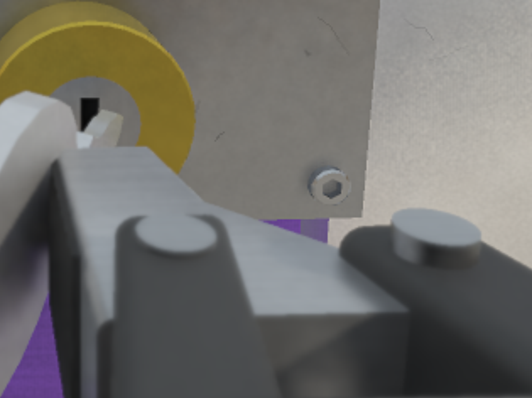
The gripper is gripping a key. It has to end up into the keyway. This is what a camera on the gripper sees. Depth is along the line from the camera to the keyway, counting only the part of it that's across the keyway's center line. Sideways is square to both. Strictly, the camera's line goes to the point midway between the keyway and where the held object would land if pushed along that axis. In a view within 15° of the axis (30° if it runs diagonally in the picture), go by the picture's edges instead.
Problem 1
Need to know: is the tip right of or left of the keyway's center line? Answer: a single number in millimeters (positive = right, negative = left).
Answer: 2.8
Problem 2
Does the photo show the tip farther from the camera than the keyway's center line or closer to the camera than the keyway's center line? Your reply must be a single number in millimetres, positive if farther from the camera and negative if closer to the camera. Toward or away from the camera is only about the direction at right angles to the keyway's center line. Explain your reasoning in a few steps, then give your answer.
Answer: Tip at [114, 122], keyway at [89, 125]
Gap along the axis ≈ 7.6 mm
Pushed straight in, it lands at [103, 101]
Its miss has a component of 16.6 px closer to the camera
Scale that way ≈ 7.51 px/mm
Offset = 16.6 / 7.51 = 2.2 mm
So: -2.2
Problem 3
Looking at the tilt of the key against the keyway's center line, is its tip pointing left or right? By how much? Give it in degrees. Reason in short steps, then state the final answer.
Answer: Tip at [114, 122]
30 mm back along its center line: [12, 244]
If it were straight, that would be at [178, 257]
The difference has a component of 150.0 px left
At about 12.44 px/mm, that's 150.0 / 12.44 = 12.1 mm
Its rear end leans asin(12.1 / 30) = 24° that way, so its tip points right
So: Right, 24°
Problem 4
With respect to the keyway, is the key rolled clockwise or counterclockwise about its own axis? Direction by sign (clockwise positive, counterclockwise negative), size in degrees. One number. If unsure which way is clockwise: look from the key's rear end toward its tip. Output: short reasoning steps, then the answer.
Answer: Across its tip, its midline runs from [106, 120] to [121, 125]
Matched to the keyway, that would run from [106, 121] to [121, 123]
So it's rolled about 9° clockwise
So: 9
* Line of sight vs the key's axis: 26°
